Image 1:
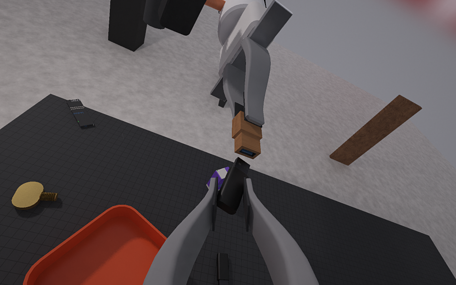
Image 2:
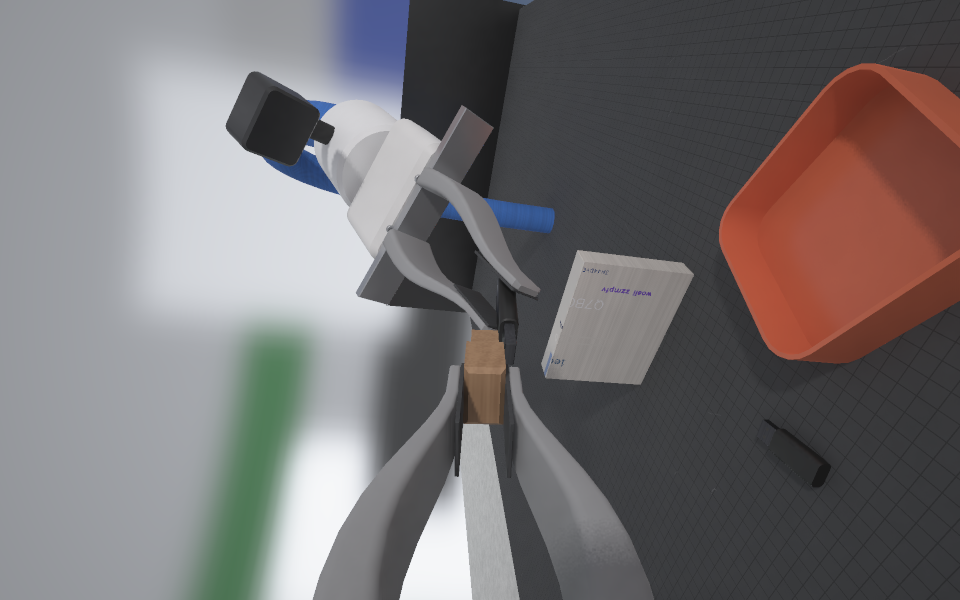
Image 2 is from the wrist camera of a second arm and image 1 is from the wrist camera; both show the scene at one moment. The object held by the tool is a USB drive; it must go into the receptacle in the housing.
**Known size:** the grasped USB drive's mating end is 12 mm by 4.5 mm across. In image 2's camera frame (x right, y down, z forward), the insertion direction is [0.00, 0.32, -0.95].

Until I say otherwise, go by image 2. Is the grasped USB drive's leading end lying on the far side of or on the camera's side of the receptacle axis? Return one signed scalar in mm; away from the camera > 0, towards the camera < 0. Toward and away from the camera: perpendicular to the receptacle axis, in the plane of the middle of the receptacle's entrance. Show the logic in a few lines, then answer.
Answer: Image 2: tip at [509, 354], receptacle at [484, 350]
Image 1: tip at [242, 162], receptacle at [247, 152]
Let g be the gap along the axis, d the offset away from image 2's camera, and s the offset to the right in image 2
s ≈ 9.8 mm
In image 2 it looks -1.5 mm out along the axis: 0.42 g - 0.91 d + 0.06 s = -1.5
In image 1 it looks 7.2 mm out along the axis: 0.82 g + 0.38 d + 0.43 s = 7.2
Solving: g = 2.1 mm, d = 3.3 mm
Answer: 3.3
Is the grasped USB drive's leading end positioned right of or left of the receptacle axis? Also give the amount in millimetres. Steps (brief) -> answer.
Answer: Tip at [509, 354], receptacle at [484, 350]
Gap along the axis ≈ 2.2 mm
Pushed straight in, it lands at [509, 357]
Its miss has a component of 25.1 px right
Scale that way ≈ 2.56 px/mm
Offset = 25.1 / 2.56 = 9.8 mm
Answer: 9.8 mm right
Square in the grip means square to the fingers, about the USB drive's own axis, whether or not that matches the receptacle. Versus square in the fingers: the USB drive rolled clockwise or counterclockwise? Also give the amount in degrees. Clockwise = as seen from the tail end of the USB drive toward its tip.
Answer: 31 degrees clockwise
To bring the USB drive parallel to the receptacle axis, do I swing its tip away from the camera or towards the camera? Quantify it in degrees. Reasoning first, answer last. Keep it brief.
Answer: Tip at [509, 354]
30 mm back along its center line: [506, 306]
If it were straight, that would be at [506, 326]
The difference has a component of 21.9 px towards the camera
At about 2.06 px/mm, that's 21.9 / 2.06 = 10.6 mm
Its tail end leans asin(10.6 / 30) = 21° that way, so its tip points away from the camera
Answer: 21 degrees towards
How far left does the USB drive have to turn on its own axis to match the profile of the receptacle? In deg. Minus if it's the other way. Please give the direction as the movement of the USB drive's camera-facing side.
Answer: 2
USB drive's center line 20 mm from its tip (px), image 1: [235, 181]
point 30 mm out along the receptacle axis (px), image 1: [249, 189]
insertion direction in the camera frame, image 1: [0.01, -0.79, 0.61]
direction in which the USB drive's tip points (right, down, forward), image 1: [0.30, -0.61, 0.73]
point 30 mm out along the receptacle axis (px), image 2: [484, 323]
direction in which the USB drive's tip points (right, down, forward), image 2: [0.01, 0.63, -0.78]
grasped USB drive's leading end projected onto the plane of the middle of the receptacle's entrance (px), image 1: [242, 159]
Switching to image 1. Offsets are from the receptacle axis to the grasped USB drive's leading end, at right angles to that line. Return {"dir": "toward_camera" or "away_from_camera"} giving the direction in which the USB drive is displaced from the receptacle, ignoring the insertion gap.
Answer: {"dir": "away_from_camera"}
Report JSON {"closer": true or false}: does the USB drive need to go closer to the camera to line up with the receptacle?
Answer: {"closer": true}
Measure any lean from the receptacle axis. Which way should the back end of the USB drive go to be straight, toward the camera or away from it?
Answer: Away from the camera, by 13°.
